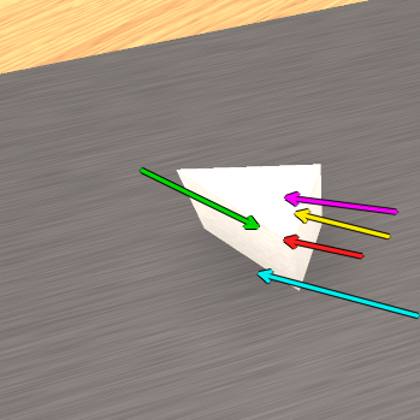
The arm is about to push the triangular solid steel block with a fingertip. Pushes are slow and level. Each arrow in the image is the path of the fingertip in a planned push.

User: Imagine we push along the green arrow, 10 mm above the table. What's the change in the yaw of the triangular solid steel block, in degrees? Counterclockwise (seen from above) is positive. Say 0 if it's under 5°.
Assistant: 38
